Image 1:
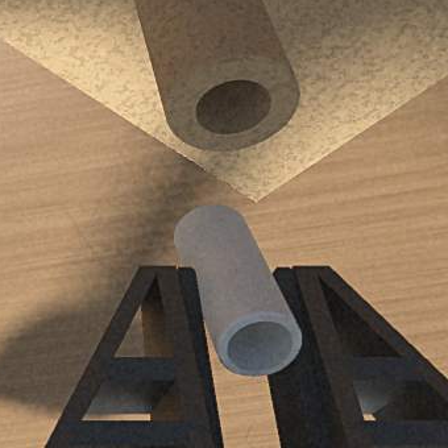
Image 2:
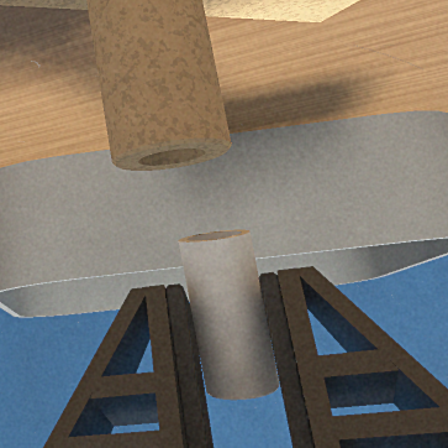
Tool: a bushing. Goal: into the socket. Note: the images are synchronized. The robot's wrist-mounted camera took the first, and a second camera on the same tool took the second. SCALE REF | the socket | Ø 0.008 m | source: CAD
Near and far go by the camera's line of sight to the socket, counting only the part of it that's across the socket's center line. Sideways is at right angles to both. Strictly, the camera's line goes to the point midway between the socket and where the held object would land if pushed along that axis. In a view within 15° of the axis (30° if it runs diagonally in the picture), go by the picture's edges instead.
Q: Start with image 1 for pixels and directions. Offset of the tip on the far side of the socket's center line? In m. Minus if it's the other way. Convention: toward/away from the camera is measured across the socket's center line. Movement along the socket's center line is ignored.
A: 0.0059

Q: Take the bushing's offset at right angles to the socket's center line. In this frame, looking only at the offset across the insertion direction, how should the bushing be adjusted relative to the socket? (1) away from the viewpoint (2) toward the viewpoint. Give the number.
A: 2

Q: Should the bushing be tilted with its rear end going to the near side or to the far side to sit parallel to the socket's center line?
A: Far side

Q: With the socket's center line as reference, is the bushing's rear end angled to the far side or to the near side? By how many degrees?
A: 13° to the near side

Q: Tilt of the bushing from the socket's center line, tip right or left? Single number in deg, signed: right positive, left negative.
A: -6

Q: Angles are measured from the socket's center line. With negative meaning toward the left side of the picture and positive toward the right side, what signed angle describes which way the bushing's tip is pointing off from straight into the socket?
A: -6°
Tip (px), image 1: (210, 234)
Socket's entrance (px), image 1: (233, 107)
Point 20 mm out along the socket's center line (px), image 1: (286, 258)
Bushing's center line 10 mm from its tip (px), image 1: (238, 298)
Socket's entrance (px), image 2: (171, 157)
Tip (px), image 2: (213, 235)
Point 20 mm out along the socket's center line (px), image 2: (202, 329)
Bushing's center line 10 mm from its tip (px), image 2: (231, 329)
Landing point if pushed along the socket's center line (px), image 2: (195, 138)
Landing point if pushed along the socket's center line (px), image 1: (188, 158)

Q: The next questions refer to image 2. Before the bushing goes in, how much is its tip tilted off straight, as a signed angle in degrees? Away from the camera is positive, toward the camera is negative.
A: -14°

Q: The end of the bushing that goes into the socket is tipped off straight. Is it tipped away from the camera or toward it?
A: toward
